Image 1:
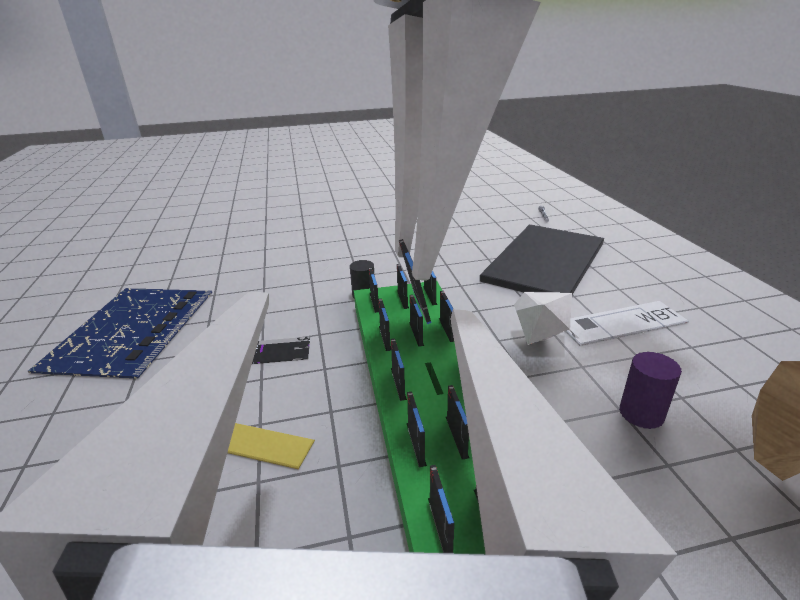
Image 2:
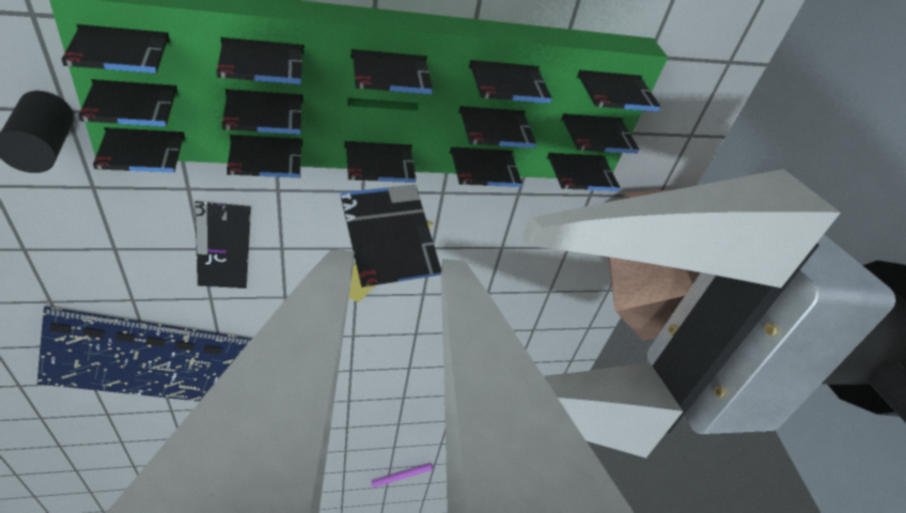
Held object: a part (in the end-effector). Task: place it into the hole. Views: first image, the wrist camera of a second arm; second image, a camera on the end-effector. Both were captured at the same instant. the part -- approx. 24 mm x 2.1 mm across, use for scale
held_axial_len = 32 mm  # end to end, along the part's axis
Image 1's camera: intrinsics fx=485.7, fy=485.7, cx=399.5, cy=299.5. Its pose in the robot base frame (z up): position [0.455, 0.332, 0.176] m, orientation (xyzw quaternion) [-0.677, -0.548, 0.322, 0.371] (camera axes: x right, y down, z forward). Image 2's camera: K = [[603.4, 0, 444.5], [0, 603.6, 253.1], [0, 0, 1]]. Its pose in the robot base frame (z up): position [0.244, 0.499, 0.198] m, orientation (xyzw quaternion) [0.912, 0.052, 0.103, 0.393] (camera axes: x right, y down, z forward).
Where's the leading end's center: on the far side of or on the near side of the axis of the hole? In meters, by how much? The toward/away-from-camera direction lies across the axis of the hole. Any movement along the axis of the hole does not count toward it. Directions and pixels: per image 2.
Far side, 0.0039 m
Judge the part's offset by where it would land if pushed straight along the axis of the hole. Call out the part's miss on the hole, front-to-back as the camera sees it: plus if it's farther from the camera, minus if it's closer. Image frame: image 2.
+3.9 mm
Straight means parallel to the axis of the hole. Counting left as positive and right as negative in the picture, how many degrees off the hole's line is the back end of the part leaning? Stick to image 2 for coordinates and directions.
-7°
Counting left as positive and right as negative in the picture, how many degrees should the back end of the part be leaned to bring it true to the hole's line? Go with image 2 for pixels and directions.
7°
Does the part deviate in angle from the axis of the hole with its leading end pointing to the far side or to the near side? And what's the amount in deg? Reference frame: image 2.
Near side, 16°
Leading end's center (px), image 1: (422, 306)
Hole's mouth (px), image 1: (433, 377)
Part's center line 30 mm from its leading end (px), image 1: (408, 258)
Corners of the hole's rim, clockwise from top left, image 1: (424, 363), (430, 362), (443, 394), (436, 395)
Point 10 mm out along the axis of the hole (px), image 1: (433, 362)
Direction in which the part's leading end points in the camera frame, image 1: [0.23, 0.70, 0.67]
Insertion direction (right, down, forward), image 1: [0.03, 0.86, 0.52]
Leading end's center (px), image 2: (378, 189)
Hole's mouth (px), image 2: (383, 104)
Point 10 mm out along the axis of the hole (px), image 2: (385, 120)
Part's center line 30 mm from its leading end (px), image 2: (400, 273)
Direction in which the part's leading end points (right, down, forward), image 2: [-0.26, -0.86, 0.43]
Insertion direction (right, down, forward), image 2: [-0.15, -0.73, 0.67]
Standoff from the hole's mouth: 0.0405 m
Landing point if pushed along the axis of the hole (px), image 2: (370, 115)
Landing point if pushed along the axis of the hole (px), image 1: (422, 374)
